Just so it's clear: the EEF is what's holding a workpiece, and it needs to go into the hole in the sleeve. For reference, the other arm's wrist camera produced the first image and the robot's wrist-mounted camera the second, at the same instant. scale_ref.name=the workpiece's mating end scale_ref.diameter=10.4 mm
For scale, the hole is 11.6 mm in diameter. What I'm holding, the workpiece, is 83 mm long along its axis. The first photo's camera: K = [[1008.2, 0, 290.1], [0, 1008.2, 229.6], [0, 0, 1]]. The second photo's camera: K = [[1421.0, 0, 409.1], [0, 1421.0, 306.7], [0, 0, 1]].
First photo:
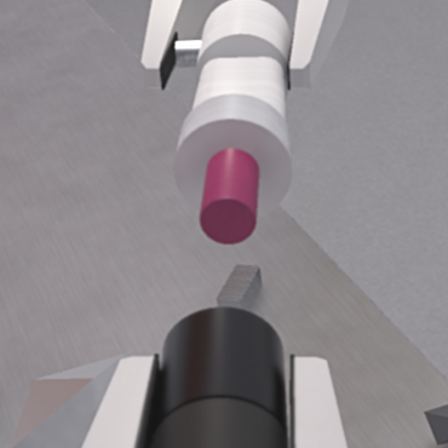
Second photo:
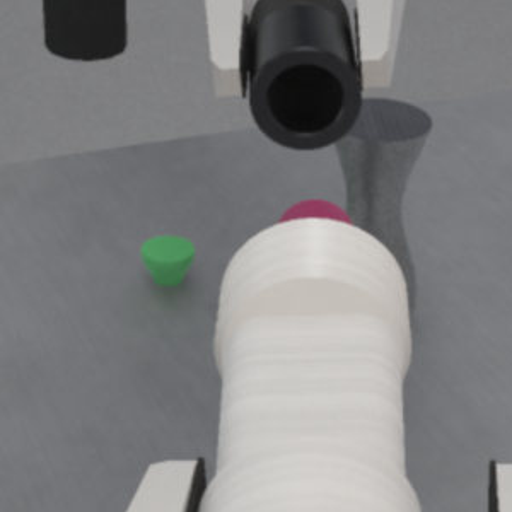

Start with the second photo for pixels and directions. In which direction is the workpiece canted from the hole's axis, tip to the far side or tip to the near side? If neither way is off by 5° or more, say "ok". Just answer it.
ok
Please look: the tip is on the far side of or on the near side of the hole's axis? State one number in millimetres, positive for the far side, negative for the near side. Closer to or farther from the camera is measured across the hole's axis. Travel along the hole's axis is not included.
+1.5
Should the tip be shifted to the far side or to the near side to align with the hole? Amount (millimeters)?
1.5 mm to the near side
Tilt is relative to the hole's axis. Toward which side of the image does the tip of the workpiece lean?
Right
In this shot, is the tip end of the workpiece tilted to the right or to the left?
It's tilted to the right.
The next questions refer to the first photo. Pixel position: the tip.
(227, 221)
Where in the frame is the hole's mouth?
(223, 354)
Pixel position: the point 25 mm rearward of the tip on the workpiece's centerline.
(234, 154)
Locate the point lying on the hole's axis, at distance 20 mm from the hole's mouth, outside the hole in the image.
(225, 276)
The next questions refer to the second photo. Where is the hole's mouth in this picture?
(305, 100)
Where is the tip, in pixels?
(315, 232)
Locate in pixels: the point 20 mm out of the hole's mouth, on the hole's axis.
(310, 158)
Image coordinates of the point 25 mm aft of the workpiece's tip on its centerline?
(313, 331)
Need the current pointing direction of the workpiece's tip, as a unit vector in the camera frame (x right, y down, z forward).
[-0.05, -0.52, 0.85]
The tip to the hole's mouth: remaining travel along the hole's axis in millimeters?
39.2 mm
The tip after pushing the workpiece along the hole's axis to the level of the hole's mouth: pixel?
(305, 109)
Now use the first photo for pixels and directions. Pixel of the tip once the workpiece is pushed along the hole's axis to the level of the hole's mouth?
(224, 361)
